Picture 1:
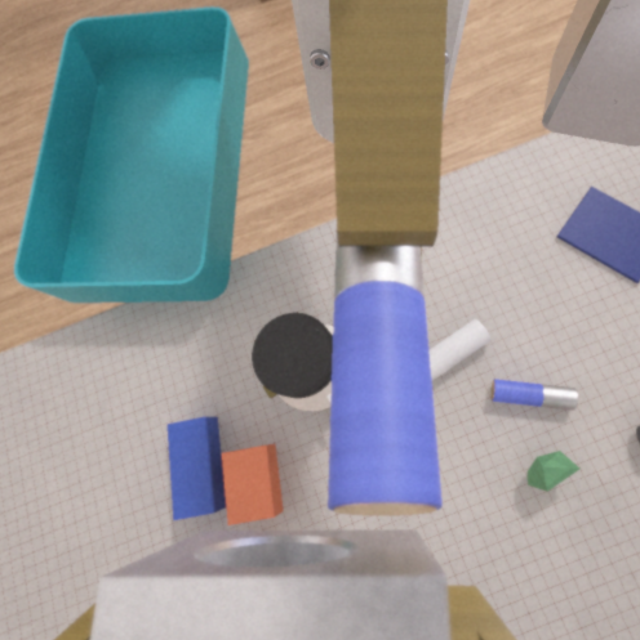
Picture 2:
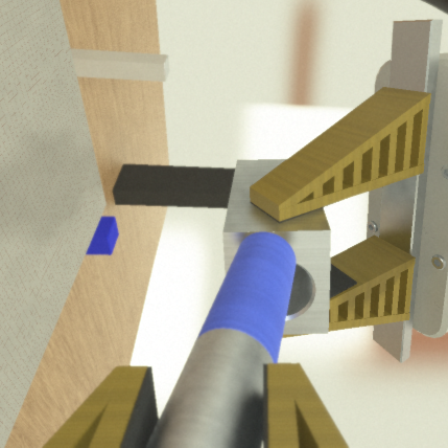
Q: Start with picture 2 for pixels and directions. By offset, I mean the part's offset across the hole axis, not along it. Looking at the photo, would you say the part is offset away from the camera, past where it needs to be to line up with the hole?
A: No
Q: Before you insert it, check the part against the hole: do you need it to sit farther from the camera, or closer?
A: Farther
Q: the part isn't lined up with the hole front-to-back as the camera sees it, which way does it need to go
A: back, away from the camera
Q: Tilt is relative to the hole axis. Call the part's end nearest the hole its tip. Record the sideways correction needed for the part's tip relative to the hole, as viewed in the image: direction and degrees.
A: Left, 12°
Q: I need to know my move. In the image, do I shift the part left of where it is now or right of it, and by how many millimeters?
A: Right of it, 2.9 mm
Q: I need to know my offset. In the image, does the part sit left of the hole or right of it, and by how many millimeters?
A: Left of it, 2.9 mm
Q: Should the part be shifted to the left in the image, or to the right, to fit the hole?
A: It should be shifted to the right.
